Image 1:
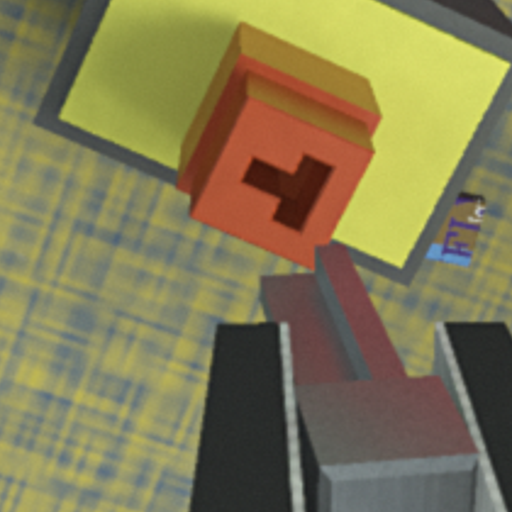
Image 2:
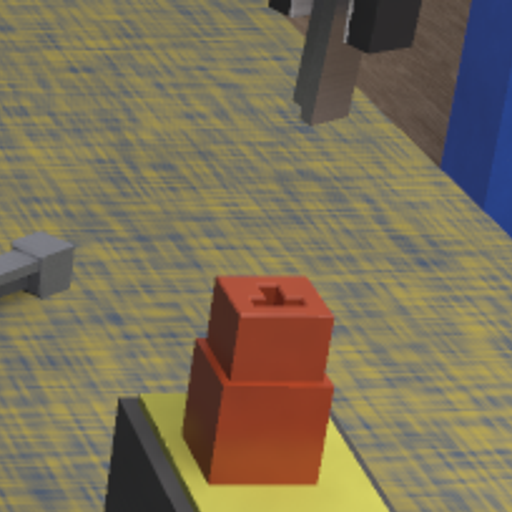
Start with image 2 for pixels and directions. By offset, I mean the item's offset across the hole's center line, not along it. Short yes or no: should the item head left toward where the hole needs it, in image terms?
Yes

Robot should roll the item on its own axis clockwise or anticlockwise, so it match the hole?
clockwise

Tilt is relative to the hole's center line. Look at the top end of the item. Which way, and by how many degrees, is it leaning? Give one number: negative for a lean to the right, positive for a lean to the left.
-3°

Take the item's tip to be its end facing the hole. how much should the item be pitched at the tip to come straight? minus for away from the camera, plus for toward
+8°

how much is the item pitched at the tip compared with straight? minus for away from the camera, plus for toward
-8°
